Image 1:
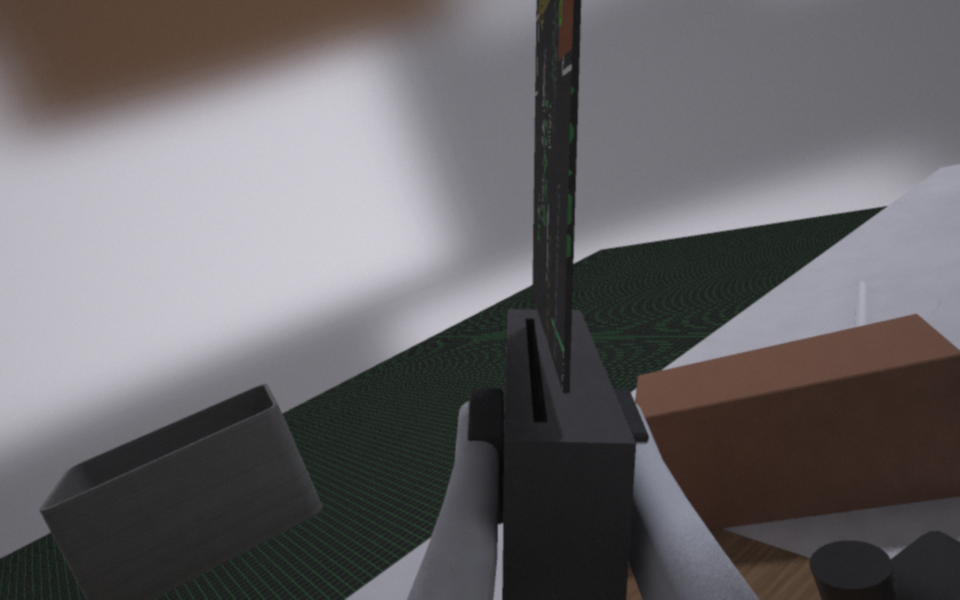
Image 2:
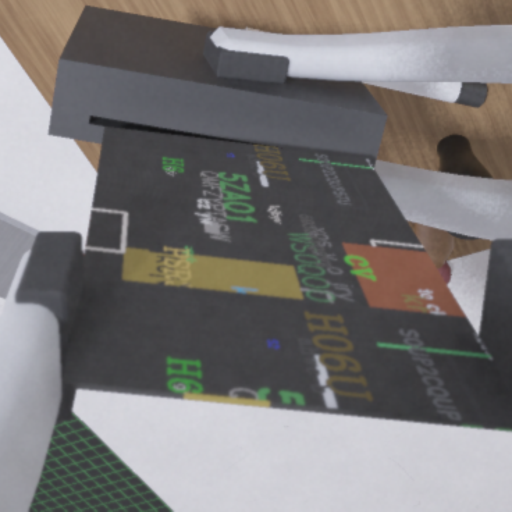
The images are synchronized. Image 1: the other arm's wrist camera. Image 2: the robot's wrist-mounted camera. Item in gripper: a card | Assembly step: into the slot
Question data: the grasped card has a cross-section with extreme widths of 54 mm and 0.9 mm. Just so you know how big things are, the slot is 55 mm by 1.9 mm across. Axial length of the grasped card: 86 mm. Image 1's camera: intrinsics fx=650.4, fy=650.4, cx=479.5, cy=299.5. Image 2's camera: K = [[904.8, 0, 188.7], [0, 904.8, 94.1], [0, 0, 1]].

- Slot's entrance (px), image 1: [533, 358]
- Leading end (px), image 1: [546, 332]
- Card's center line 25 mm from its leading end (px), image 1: [549, 183]
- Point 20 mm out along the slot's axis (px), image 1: [536, 245]
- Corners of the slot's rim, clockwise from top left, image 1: [525, 318], [534, 318], [547, 421], [533, 420]
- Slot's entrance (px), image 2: [219, 141]
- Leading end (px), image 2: [237, 144]
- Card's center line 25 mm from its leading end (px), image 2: [249, 193]
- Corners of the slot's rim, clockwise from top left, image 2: [92, 115], [346, 158], [344, 167], [90, 124]
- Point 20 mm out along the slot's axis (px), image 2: [225, 176]
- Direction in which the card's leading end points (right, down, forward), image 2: [-0.04, -0.29, 0.96]
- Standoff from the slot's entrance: 5.6 mm
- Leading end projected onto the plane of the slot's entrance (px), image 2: [235, 135]
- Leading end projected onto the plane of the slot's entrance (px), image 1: [545, 363]
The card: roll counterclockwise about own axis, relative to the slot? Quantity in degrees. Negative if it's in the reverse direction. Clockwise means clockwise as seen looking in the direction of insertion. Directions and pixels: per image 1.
2.5
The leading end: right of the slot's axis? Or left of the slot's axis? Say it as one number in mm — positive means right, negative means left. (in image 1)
2.1
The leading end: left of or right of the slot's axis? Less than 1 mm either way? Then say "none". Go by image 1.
Right
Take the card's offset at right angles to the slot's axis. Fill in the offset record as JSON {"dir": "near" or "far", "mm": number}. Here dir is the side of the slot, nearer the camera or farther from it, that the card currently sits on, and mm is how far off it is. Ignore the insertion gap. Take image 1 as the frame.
{"dir": "near", "mm": 2.8}
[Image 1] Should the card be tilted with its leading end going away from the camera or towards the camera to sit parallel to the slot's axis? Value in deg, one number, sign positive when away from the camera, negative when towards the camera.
-1.1
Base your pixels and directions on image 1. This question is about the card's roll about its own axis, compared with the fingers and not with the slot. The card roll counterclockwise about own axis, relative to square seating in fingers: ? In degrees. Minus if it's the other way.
-7.5
